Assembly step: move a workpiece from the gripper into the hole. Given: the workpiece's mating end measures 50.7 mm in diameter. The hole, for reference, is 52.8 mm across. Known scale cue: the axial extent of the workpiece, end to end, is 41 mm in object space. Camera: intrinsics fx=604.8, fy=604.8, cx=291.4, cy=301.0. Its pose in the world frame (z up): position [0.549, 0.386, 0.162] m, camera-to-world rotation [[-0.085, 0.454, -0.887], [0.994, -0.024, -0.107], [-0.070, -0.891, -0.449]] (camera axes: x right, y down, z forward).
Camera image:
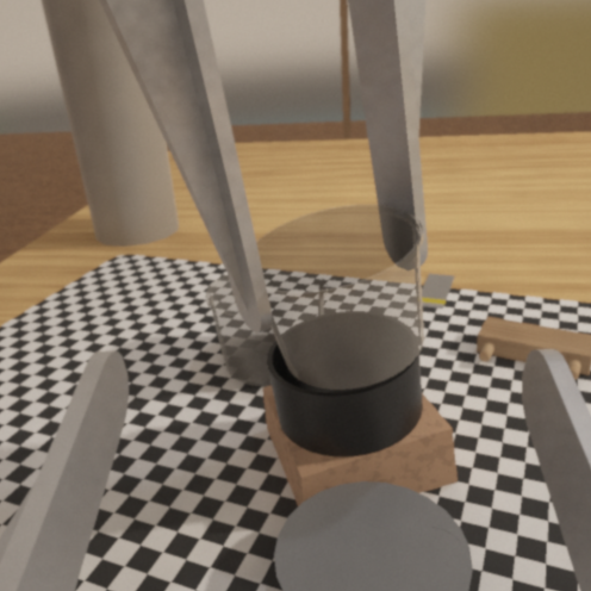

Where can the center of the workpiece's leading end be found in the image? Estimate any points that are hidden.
(353, 343)
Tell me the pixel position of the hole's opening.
(341, 349)
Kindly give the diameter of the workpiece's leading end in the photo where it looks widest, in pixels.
140
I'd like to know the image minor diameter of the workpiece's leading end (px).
81
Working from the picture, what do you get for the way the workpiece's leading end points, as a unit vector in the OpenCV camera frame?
[0.24, 0.83, 0.50]
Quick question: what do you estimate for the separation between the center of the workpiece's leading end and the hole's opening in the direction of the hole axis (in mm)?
3.9
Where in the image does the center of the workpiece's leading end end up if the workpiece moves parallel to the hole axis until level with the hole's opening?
(354, 352)
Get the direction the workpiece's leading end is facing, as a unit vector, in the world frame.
[-0.08, 0.16, -0.98]
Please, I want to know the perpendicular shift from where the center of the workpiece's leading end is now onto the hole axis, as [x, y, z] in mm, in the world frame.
[-2.9, -4.7, -0.3]
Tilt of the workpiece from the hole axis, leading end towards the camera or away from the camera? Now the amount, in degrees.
3° away
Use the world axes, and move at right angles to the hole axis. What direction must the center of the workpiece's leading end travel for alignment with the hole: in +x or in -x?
-x
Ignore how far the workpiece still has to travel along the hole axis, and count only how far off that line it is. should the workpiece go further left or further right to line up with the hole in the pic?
further left
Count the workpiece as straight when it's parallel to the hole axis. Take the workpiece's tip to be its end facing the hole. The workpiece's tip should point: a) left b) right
a
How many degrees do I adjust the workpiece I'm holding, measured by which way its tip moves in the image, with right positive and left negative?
-5°
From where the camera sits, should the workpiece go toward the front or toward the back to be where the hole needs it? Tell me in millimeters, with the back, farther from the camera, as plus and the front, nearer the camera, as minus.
+3.2 mm
